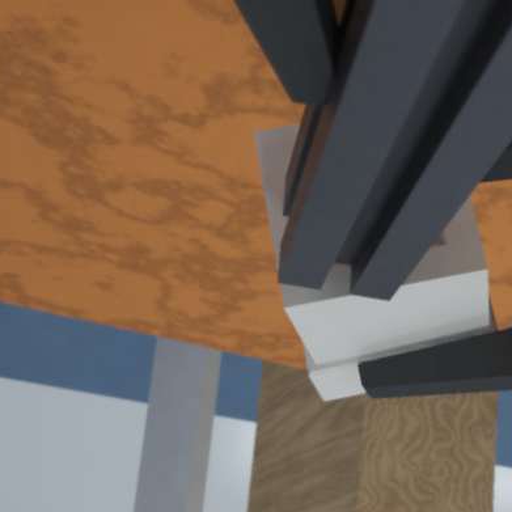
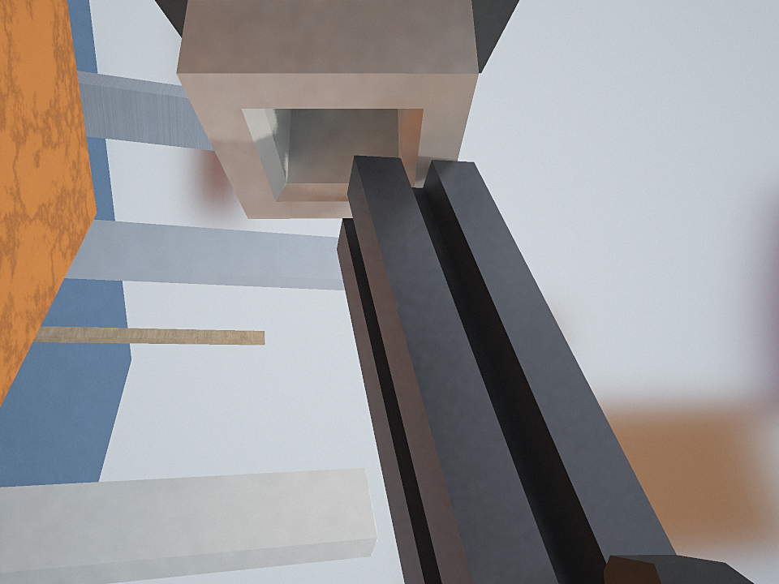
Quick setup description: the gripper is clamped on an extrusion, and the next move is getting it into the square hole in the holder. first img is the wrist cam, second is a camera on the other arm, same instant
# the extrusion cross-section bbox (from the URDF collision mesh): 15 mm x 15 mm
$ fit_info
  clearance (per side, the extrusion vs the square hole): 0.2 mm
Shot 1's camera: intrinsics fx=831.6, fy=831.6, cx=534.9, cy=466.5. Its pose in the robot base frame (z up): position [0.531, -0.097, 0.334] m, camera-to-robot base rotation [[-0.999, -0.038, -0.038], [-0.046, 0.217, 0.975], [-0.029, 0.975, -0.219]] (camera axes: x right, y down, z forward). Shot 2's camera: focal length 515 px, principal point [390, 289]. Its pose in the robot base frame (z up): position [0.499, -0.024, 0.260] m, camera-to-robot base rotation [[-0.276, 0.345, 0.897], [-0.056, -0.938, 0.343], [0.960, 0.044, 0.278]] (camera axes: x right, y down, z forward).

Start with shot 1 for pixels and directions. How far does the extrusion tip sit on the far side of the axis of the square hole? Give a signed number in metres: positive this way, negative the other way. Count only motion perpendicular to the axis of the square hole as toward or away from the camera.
-0.0072
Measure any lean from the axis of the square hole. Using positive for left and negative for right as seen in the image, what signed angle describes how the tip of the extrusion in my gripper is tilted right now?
18°
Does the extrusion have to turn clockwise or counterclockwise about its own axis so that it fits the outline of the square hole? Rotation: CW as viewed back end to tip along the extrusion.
counterclockwise
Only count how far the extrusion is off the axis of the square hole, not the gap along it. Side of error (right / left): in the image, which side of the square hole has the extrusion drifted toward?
Left
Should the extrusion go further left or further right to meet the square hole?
right
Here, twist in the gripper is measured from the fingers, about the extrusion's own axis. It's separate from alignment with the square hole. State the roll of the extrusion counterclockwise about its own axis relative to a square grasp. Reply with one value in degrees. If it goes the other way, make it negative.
-1
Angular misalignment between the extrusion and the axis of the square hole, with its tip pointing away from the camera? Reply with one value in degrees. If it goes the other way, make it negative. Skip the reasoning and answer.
+13
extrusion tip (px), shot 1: [338, 240]
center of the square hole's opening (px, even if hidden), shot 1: [368, 199]
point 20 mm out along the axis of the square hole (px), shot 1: [343, 105]
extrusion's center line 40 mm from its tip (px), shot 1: [416, 77]
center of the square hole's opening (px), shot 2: [339, 161]
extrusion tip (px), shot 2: [402, 207]
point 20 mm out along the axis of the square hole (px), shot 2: [336, 319]
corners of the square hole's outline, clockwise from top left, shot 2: [262, 119], [405, 119], [400, 194], [286, 194]
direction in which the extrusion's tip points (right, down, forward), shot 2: [-0.21, -0.75, 0.62]
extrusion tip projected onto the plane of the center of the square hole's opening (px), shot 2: [401, 183]
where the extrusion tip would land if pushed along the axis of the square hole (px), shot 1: [343, 253]
